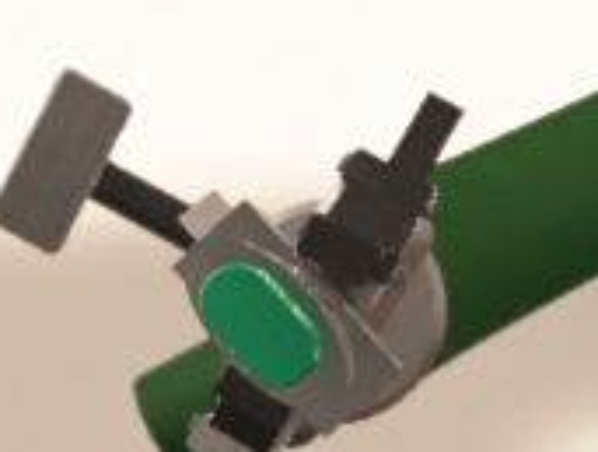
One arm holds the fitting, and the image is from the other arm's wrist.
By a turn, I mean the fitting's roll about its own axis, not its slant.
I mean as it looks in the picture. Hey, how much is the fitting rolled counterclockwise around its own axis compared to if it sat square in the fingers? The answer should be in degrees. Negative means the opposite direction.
-18

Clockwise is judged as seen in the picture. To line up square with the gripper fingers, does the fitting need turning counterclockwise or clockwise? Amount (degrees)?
counterclockwise, 18°
